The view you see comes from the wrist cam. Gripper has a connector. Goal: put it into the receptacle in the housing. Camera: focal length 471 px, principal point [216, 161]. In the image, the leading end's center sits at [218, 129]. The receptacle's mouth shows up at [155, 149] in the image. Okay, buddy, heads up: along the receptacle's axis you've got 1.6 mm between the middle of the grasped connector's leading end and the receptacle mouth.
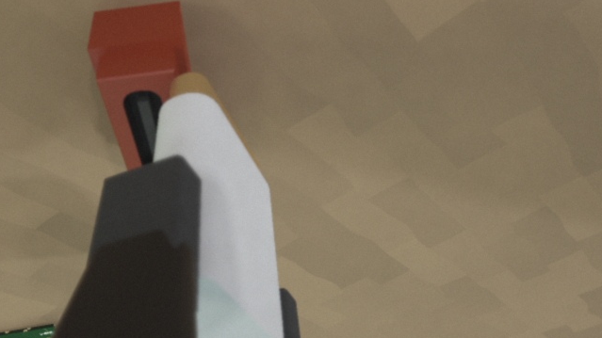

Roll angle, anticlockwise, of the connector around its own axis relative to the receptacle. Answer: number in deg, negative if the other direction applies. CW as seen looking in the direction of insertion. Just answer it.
20
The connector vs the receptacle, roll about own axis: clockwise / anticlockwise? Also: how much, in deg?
Anticlockwise, 20 deg
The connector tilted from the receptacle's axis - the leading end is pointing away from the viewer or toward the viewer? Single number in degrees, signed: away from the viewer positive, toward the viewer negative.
-1
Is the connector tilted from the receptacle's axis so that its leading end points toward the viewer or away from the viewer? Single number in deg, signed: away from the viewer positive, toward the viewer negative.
-1
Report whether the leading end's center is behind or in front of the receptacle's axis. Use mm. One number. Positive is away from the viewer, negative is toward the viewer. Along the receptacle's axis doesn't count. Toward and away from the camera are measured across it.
-6.4
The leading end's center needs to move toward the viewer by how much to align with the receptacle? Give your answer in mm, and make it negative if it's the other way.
-6.4
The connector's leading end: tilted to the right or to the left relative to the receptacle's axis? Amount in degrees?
Right, 5 deg
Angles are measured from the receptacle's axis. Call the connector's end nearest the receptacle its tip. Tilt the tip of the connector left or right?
Left
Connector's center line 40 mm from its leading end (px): [219, 297]
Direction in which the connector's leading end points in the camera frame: [0.00, -0.74, 0.67]
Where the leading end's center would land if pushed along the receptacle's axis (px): [218, 125]
